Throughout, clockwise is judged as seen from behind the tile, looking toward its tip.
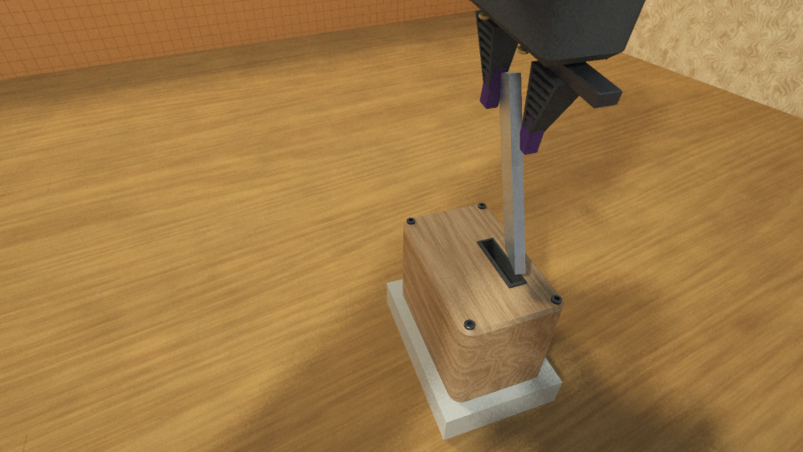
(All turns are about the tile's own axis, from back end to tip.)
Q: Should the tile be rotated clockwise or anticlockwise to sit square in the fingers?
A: anticlockwise

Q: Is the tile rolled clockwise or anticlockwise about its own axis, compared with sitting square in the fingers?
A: clockwise

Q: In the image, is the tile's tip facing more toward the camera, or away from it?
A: away
